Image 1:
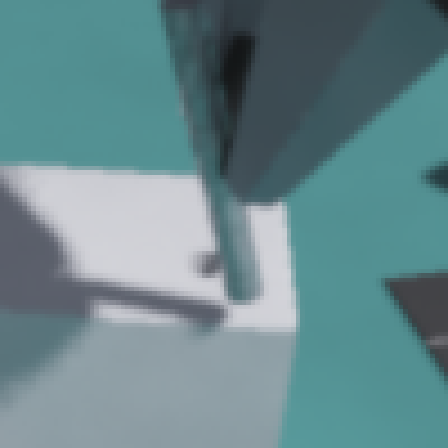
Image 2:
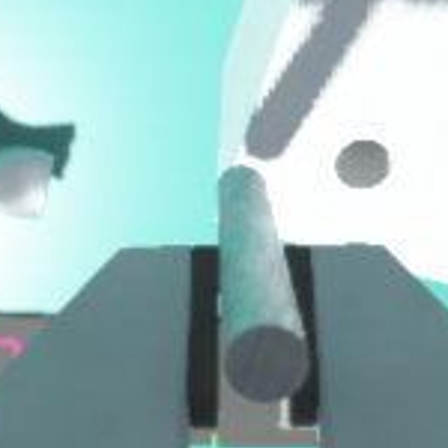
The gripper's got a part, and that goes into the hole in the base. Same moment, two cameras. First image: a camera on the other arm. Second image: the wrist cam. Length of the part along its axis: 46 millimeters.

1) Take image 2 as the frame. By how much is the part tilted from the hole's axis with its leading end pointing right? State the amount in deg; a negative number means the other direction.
-4
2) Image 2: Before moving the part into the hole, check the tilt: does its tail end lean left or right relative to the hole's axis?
right
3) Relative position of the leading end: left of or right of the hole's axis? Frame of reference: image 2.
left
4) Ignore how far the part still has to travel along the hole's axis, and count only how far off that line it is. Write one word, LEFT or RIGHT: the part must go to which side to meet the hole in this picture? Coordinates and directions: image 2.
RIGHT
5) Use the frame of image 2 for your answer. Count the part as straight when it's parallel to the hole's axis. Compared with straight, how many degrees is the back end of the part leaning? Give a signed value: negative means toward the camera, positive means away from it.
-15°
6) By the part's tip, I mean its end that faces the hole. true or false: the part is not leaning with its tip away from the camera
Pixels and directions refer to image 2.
false
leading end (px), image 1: (244, 292)
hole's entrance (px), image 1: (206, 263)
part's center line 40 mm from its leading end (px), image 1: (190, 42)
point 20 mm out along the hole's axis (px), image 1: (220, 144)
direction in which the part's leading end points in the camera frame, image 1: [0.22, 0.80, 0.55]
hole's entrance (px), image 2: (363, 164)
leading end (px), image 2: (241, 189)
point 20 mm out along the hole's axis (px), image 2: (384, 266)
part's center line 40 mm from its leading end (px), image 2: (261, 329)
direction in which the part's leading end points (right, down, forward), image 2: [-0.03, -0.22, 0.97]
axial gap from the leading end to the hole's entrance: 4.7 mm
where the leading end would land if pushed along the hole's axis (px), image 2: (241, 168)
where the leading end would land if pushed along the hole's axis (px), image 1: (241, 319)
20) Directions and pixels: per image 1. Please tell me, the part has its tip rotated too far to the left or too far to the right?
Too far to the right.
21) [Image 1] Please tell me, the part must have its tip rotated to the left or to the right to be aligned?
To the left.
